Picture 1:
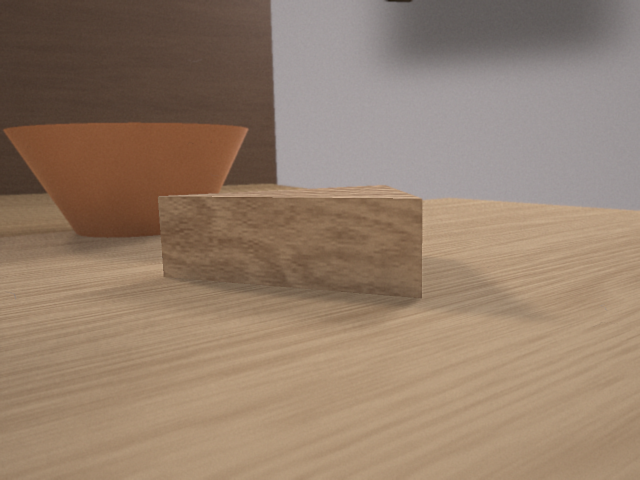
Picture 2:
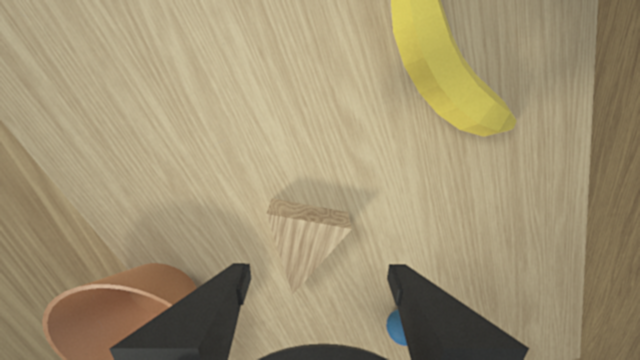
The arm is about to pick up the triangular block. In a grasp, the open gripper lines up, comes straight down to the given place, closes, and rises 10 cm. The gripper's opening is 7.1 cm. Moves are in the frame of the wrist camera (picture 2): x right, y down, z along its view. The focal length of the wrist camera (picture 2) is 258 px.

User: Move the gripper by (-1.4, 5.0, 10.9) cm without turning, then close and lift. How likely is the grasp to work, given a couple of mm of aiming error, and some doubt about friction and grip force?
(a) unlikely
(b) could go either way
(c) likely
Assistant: b

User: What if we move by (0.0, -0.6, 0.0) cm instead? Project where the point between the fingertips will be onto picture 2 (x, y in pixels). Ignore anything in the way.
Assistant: (319, 260)

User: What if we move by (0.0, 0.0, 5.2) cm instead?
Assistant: (319, 245)

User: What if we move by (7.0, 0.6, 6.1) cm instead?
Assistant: (412, 250)

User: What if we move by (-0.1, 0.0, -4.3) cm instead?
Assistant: (316, 314)

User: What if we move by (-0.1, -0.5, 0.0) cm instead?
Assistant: (318, 261)

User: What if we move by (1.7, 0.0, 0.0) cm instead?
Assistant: (352, 270)

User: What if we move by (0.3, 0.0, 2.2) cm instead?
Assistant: (324, 257)

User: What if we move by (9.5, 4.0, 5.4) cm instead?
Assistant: (450, 300)
